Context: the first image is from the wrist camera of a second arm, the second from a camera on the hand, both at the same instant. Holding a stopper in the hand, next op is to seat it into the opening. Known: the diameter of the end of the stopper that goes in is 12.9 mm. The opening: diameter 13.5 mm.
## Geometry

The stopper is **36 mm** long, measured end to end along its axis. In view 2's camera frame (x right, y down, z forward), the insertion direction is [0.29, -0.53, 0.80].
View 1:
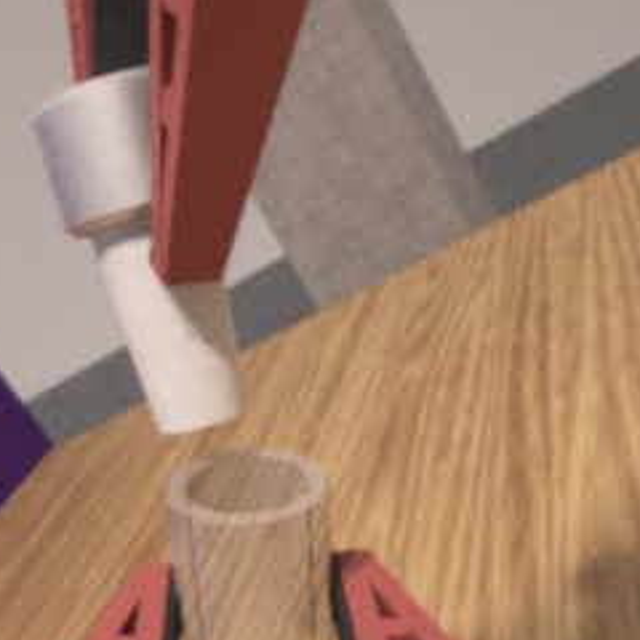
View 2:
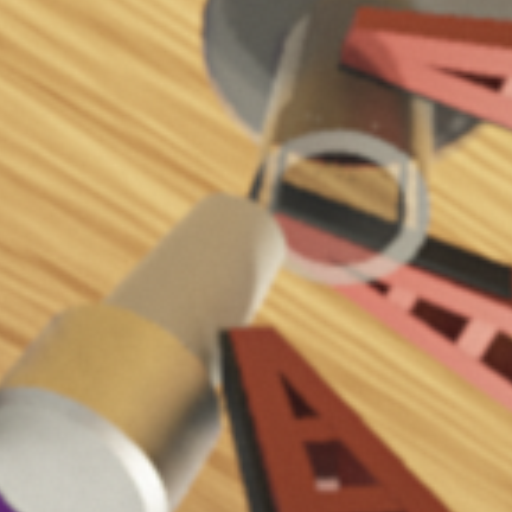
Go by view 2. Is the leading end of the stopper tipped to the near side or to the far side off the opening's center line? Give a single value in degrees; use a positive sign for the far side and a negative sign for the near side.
-8
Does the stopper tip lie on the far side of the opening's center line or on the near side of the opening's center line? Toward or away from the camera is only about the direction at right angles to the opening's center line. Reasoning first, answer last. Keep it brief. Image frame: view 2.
View 2: leading end at [235, 236], opening at [336, 210]
View 1: leading end at [203, 418], opening at [246, 483]
Let g be the gap along the axis, d the offset away from view 2's camera, and s the offset to the right in view 2
s ≈ -9.3 mm
In view 2 it looks 3.8 mm out along the axis: 0.51 g + 0.86 d + 0.06 s = 3.8
In view 1 it looks 7.7 mm out along the axis: 0.89 g - 0.1 d - 0.45 s = 7.7
Solving: g = 4.2 mm, d = 2.6 mm
=> far side
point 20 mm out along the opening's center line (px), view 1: [233, 302]
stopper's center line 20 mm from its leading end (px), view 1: [155, 242]
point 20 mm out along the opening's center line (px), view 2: [321, 325]
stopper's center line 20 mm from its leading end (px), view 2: [146, 360]
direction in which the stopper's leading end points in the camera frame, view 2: [0.53, -0.57, 0.63]
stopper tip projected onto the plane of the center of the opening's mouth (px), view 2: [240, 215]
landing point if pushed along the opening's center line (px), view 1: [206, 452]
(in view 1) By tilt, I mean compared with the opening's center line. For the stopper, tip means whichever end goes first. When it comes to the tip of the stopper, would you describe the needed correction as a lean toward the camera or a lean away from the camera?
Away
